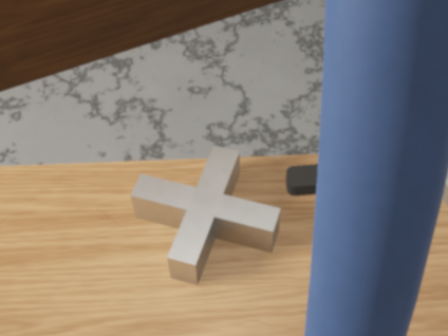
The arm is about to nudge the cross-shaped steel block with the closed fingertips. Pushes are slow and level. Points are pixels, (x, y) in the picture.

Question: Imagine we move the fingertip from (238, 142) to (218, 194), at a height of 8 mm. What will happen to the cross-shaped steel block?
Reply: It slides along with almost no turn.
